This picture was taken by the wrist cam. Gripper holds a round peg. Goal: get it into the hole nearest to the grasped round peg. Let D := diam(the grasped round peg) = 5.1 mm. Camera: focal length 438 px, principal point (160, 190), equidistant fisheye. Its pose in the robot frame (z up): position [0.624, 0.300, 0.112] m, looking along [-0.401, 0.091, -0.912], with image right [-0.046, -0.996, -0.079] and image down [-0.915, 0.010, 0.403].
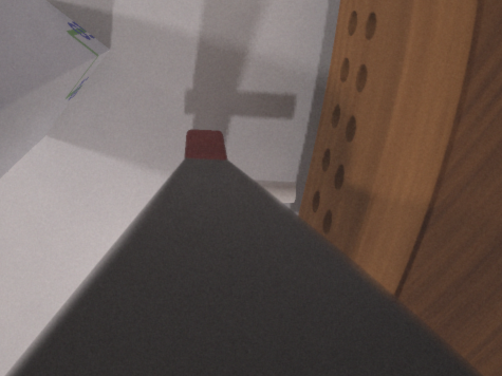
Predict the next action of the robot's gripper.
Tilt the round peg's tail end 4° up in the image, pivoting on its tip. Shift the round peg 1.4 mm down in the image and 3.1 mm toward the camera. Then push it straight in.
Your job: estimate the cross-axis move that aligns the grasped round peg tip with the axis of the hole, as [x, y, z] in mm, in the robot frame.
[-0.1, 0.0, 3.4]
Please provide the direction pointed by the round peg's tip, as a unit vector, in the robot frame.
[-0.06, -1.00, 0.00]
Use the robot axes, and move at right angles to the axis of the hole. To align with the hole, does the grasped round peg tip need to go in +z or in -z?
+z
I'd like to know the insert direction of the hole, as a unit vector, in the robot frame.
[-0.14, -0.99, 0.00]
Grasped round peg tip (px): (293, 192)
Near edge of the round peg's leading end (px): (296, 192)
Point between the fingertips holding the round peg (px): (202, 178)
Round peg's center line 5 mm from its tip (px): (273, 191)
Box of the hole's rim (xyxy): [312, 189, 319, 212]
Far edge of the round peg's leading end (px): (291, 192)
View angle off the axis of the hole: 72°
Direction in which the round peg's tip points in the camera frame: [1.00, 0.04, -0.07]
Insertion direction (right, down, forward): [0.99, 0.12, -0.03]
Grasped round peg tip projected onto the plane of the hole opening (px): (312, 194)
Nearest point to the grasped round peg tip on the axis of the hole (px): (296, 198)
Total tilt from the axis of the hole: 5°
